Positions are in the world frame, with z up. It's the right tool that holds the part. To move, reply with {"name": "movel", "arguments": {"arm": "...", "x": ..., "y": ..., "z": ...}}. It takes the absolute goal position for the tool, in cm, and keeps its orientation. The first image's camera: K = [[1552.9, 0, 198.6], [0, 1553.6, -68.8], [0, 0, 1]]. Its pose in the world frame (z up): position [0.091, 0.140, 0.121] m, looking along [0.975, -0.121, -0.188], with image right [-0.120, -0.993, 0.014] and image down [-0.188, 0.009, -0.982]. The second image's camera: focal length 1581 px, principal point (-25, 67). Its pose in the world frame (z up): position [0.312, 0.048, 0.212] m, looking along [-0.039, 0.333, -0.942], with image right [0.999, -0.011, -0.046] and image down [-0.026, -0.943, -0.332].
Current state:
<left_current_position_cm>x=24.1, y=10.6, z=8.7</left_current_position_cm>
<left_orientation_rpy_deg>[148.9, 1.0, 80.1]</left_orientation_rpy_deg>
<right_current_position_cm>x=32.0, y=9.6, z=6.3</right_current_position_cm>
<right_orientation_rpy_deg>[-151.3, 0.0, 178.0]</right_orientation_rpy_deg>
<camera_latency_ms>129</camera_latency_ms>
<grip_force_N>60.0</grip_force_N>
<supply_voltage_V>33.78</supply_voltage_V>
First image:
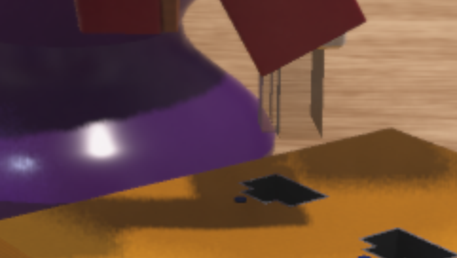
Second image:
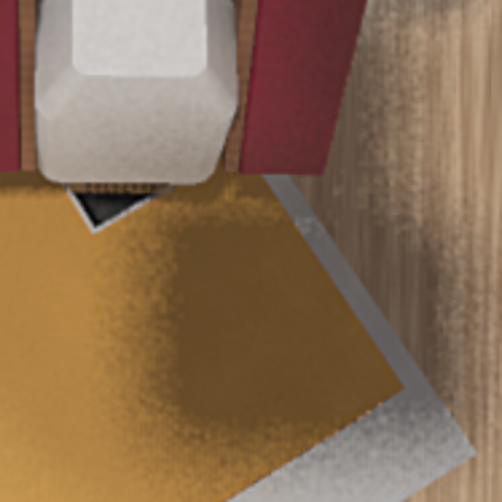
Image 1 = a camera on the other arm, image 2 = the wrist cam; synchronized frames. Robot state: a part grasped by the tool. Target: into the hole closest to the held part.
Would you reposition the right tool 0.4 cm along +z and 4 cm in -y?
{"name": "movel", "arguments": {"arm": "right", "x": 32.0, "y": 5.6, "z": 6.7}}

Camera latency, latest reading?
129 ms

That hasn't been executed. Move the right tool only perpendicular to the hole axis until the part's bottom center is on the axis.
{"name": "movel", "arguments": {"arm": "right", "x": 32.1, "y": 9.7, "z": 6.3}}
